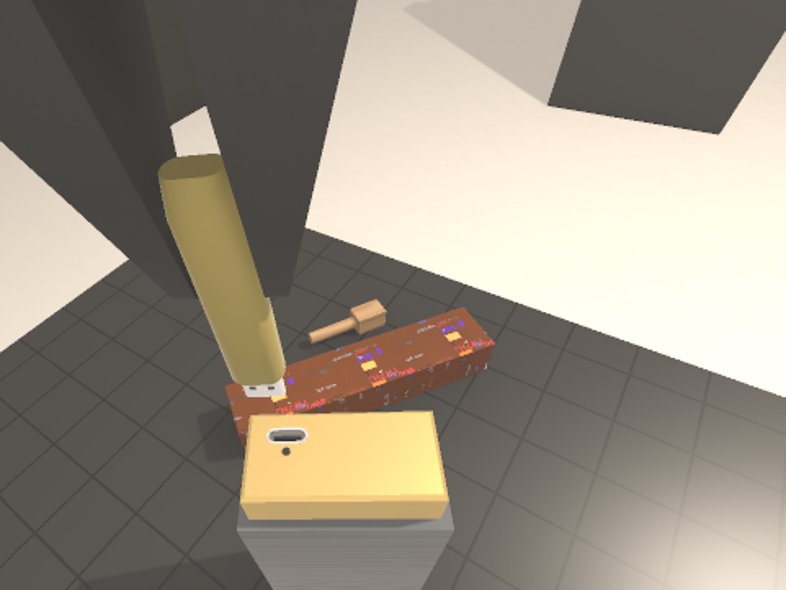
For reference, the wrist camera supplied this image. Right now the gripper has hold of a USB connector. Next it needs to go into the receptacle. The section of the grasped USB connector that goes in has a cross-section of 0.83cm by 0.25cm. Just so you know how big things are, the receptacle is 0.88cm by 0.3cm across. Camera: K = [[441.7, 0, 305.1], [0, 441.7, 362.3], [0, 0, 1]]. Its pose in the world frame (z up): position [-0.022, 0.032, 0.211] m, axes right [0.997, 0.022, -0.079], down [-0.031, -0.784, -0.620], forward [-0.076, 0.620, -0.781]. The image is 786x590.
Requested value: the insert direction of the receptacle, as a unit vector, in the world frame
[0.00, 0.00, -1.00]
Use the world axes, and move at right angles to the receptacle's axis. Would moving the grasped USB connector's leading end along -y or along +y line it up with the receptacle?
+y
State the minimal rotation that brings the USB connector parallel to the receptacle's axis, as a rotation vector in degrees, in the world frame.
[0, 2, 0]
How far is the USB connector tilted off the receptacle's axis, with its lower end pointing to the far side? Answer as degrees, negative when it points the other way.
-1
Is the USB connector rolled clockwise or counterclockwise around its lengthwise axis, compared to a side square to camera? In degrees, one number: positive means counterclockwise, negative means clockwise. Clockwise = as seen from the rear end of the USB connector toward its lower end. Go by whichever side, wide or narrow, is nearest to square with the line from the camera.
-21
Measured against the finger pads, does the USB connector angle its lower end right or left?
right
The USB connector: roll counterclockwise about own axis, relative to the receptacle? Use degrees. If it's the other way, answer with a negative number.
-2
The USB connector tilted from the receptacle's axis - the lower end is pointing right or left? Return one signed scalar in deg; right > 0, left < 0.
2
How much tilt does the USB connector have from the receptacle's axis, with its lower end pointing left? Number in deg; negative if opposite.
-2
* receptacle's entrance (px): (287, 435)
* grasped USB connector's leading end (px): (265, 392)
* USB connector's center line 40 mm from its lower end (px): (209, 220)
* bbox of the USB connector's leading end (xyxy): [245, 387, 285, 397]
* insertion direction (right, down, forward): [0.08, 0.62, 0.78]
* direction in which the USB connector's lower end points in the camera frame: [0.12, 0.62, 0.78]
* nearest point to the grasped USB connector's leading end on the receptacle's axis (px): (275, 386)
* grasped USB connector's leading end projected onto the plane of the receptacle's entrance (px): (278, 441)
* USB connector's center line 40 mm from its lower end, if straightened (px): (220, 219)
